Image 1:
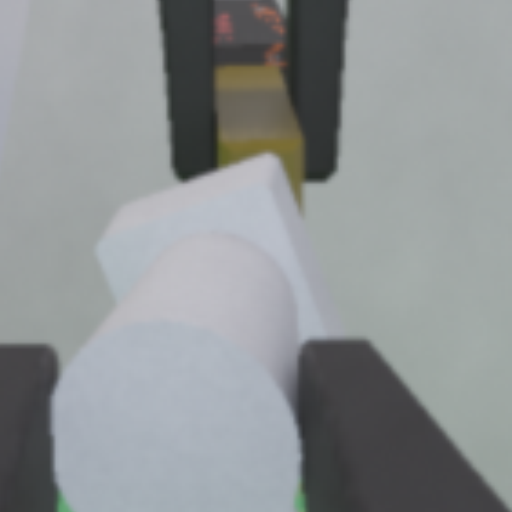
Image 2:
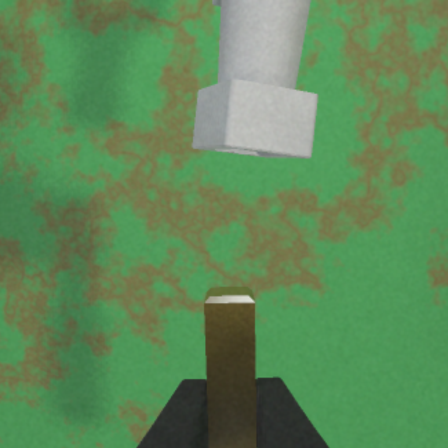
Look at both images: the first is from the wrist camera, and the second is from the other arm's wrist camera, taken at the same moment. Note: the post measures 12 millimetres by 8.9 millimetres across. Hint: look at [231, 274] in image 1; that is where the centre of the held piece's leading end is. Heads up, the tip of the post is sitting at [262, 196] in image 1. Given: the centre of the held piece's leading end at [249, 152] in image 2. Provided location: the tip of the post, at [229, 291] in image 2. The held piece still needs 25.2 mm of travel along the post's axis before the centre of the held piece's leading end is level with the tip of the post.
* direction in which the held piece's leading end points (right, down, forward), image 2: [-0.11, 0.97, 0.23]
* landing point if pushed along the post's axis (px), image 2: [251, 289]
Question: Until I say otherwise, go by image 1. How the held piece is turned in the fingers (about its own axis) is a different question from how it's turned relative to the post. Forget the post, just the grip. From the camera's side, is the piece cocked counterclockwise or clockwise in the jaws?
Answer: counterclockwise
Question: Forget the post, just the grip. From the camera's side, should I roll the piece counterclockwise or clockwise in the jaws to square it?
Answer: clockwise
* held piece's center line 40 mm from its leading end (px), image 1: [175, 442]
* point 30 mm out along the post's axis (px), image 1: [279, 280]
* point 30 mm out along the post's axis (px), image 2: [225, 126]
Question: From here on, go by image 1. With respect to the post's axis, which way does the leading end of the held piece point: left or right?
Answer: right
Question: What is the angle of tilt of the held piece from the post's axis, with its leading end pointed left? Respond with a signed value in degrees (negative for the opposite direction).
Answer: -7
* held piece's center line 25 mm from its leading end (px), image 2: [263, 20]
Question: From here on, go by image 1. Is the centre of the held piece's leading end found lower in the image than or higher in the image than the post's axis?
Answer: lower
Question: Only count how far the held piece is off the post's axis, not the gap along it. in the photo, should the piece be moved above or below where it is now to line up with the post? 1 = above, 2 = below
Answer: 1
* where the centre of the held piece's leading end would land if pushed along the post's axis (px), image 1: [224, 205]
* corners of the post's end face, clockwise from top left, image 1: [230, 152], [293, 150], [293, 240], [231, 241]
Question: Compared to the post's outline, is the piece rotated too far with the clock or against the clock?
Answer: against
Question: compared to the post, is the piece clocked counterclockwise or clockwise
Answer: counterclockwise
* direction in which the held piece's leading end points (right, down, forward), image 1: [0.16, -0.29, 0.94]
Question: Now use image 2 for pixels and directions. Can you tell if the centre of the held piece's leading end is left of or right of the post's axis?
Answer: right
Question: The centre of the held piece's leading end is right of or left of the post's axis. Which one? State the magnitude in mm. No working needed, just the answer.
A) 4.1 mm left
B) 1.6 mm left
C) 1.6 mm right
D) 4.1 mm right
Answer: D
